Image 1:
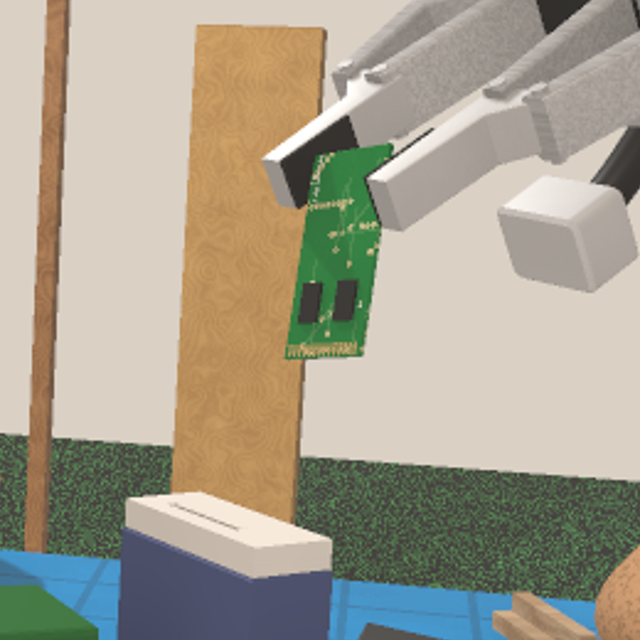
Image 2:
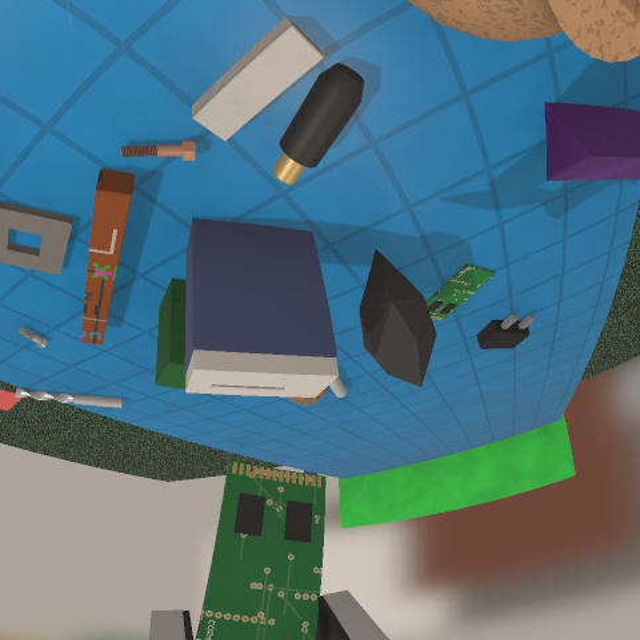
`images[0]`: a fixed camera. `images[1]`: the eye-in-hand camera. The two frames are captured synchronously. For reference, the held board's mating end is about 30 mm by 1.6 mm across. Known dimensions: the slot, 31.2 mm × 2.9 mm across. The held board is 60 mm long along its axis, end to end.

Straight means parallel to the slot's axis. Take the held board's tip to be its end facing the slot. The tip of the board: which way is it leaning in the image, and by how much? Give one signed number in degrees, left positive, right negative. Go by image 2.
-6°
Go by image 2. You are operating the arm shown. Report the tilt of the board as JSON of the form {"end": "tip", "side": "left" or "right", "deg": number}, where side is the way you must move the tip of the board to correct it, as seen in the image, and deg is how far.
{"end": "tip", "side": "left", "deg": 6}
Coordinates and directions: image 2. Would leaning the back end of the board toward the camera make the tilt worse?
Yes
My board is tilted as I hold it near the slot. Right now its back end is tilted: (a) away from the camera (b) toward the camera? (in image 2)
b
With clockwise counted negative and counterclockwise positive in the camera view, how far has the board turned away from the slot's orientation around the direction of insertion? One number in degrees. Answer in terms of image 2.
+2°
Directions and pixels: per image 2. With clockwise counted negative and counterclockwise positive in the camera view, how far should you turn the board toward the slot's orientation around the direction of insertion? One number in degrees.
-2°
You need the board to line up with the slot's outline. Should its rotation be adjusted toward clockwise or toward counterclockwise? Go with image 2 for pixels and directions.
It should be adjusted toward clockwise.
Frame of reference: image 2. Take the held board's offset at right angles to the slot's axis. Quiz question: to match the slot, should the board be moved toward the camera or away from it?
Away from it
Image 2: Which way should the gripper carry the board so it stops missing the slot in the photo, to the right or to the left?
It should carry it to the left.
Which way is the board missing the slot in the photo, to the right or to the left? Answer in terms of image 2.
It's missing it to the right.
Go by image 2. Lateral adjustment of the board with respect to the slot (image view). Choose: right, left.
Left
